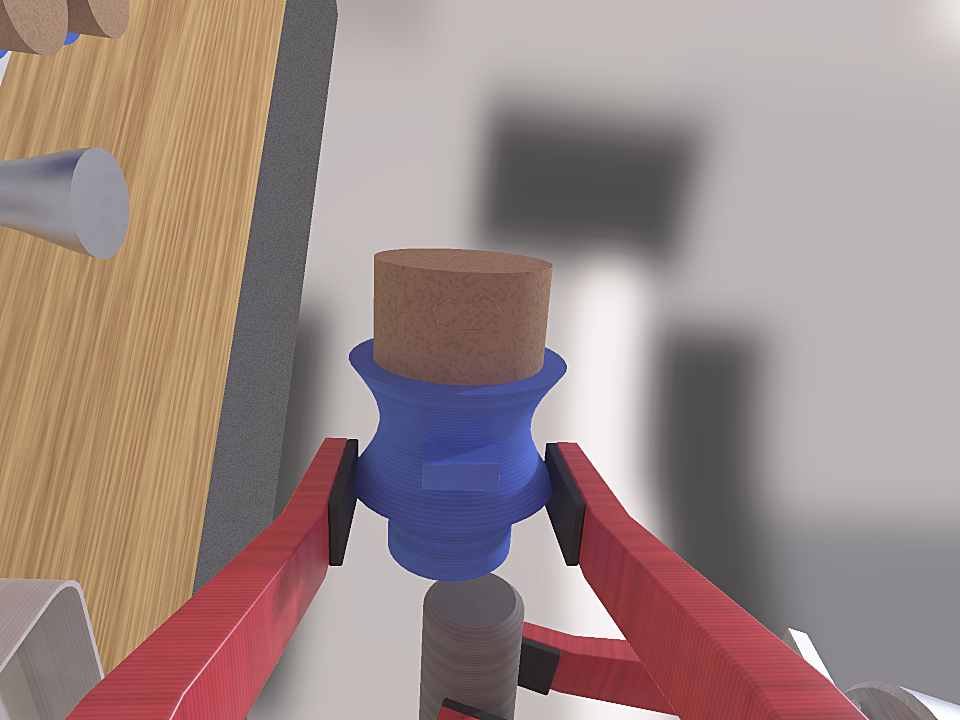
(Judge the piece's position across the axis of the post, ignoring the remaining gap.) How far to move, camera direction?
2.9 mm toward the camera.

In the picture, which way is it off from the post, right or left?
left
